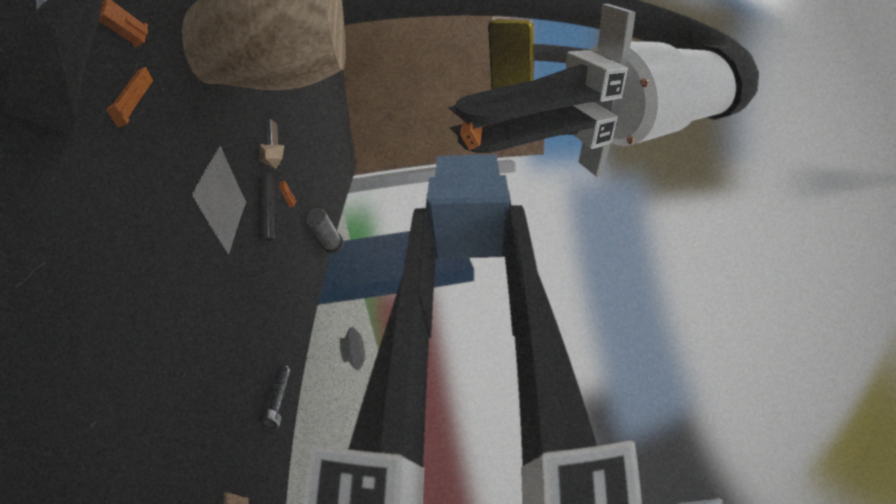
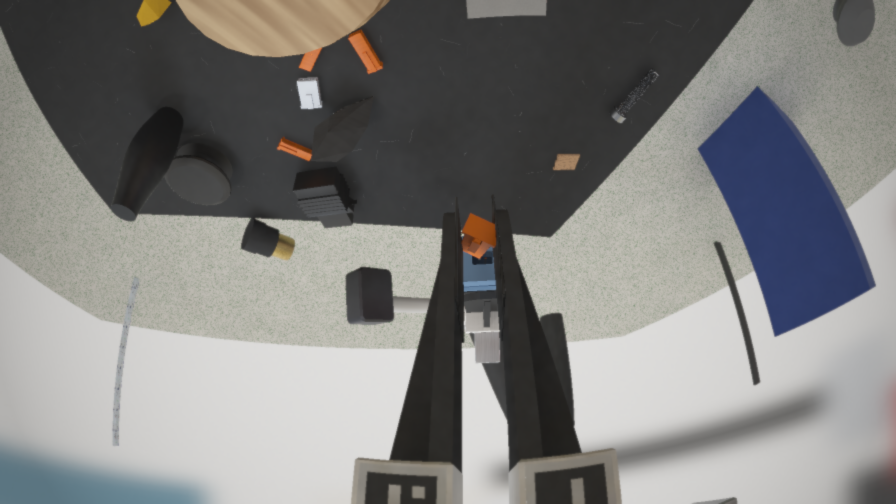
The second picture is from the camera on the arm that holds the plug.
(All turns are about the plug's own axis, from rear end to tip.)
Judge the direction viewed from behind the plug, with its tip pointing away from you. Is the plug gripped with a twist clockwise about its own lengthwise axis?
yes
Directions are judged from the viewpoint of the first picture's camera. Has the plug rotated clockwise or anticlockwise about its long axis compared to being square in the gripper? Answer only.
anticlockwise
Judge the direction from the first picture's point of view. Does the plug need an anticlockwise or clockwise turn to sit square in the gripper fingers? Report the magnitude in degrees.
clockwise, 27.3 deg
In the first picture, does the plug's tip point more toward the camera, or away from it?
toward
